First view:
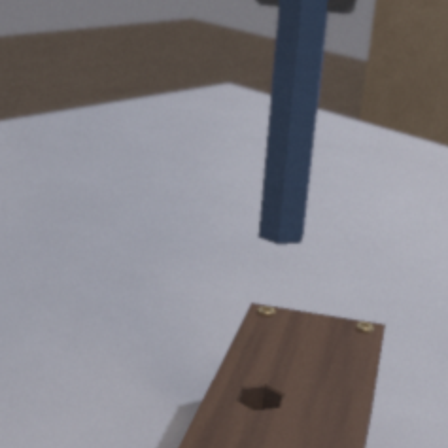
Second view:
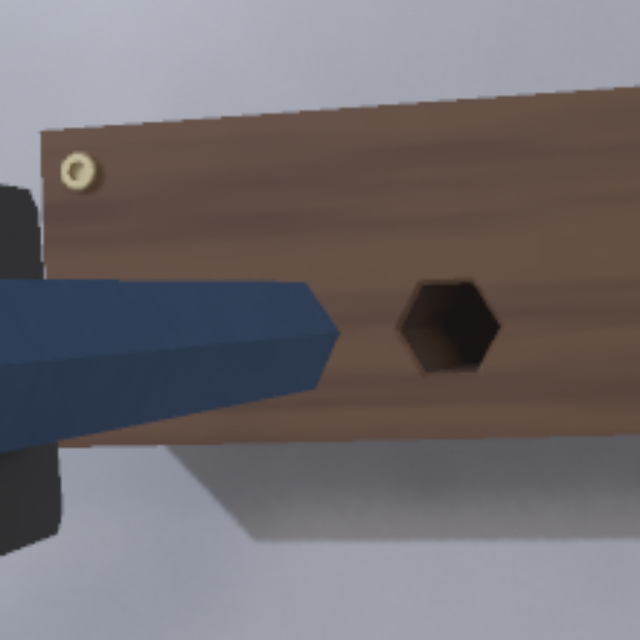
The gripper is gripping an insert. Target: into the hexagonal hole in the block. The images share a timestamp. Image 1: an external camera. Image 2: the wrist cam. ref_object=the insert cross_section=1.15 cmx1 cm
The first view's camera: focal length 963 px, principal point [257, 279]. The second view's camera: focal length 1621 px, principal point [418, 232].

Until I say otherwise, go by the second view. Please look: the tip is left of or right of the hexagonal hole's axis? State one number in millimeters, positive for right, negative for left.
-6.9
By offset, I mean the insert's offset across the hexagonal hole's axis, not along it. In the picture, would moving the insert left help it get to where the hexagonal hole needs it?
No
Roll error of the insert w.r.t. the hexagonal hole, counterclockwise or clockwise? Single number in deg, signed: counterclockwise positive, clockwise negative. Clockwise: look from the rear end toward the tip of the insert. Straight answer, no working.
3
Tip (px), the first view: [281, 235]
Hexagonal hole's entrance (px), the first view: [259, 396]
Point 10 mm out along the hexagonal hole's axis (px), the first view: [263, 360]
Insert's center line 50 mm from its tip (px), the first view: [303, 14]
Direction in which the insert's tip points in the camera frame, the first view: [-0.08, 0.91, 0.41]
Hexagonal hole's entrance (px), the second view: [448, 328]
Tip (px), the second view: [281, 338]
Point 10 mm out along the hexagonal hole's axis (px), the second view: [428, 330]
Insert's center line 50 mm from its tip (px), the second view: [22, 362]
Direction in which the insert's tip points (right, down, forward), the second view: [0.24, 0.03, 0.97]
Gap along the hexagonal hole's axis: 39.3 mm
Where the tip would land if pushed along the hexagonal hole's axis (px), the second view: [390, 327]
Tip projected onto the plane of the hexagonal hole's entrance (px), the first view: [266, 383]
